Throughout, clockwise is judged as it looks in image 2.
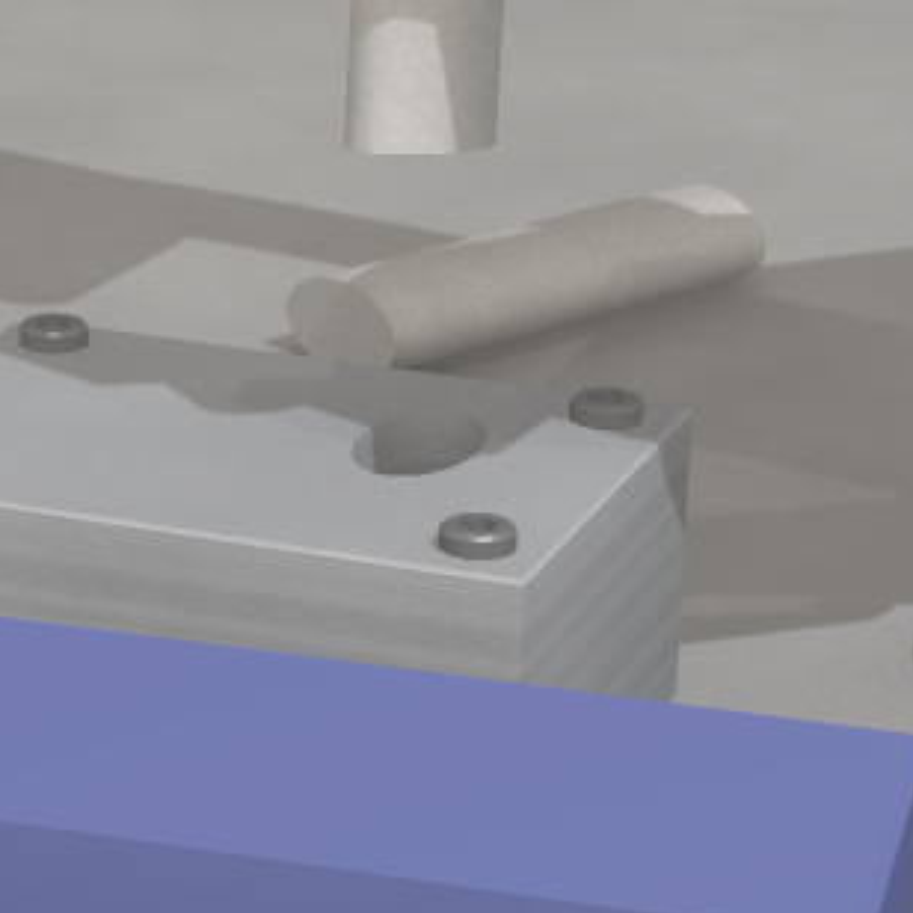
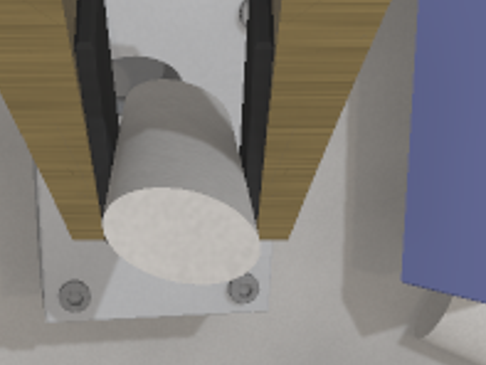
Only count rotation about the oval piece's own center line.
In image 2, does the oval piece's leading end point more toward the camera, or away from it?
away
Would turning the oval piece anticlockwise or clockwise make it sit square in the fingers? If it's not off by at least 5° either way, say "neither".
anticlockwise
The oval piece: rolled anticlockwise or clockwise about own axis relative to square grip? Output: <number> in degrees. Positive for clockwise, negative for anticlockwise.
15
